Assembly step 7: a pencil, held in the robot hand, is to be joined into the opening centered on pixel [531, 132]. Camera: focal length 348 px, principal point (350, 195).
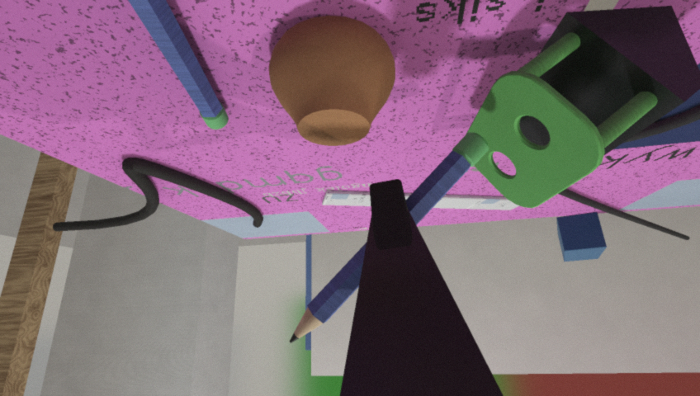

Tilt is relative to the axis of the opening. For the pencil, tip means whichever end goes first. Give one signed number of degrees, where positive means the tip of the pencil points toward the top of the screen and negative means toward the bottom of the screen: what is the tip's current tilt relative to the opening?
9.0
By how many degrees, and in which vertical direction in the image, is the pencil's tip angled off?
9.0° up
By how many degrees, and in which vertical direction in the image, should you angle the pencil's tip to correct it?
9.0° down
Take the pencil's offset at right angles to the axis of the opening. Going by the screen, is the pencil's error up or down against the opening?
The error is up on the screen.
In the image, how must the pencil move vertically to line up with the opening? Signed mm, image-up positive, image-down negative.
-7.9 mm
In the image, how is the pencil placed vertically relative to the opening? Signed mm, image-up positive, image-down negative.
+7.9 mm
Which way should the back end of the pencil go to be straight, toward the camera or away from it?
Toward the camera, by 9.9°.
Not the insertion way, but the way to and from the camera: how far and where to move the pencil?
9.0 mm closer to the camera
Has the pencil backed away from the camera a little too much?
Yes
